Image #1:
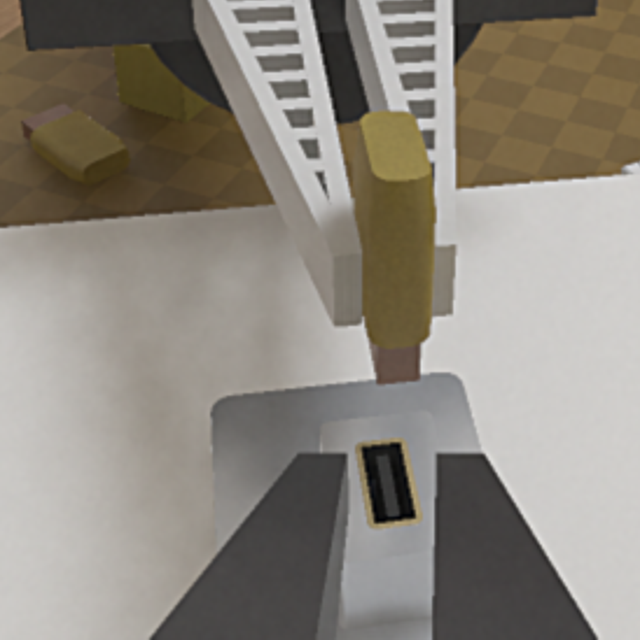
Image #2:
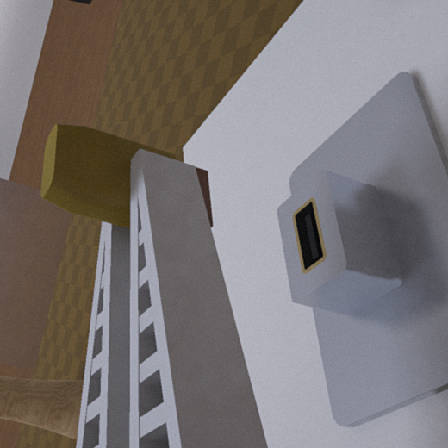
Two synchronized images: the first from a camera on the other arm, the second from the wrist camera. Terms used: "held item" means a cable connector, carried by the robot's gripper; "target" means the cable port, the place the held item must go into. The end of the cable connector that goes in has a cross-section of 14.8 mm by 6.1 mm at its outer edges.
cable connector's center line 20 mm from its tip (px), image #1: x=393, y=236
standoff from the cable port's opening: 27.8 mm
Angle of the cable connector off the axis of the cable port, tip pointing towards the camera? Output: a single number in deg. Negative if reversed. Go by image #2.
0
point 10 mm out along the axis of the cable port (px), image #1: x=388, y=436
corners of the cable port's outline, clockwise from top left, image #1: x=360, y=446, x=400, y=441, x=417, y=519, x=374, y=524
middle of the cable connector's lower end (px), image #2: x=203, y=205
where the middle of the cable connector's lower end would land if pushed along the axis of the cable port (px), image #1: x=387, y=480
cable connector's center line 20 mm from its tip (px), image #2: x=118, y=180
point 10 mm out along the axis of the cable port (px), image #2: x=272, y=224
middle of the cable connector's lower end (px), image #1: x=390, y=346
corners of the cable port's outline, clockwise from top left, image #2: x=294, y=215, x=312, y=200, x=323, y=256, x=304, y=270
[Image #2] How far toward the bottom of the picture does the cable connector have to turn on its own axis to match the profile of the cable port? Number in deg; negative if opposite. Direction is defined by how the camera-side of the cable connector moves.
0
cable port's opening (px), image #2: x=308, y=235
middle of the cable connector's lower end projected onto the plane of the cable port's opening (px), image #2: x=308, y=235
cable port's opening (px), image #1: x=387, y=481
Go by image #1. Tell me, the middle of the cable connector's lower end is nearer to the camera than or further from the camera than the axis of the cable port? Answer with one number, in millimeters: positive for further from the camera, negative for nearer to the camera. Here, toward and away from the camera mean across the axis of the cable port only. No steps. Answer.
0.2
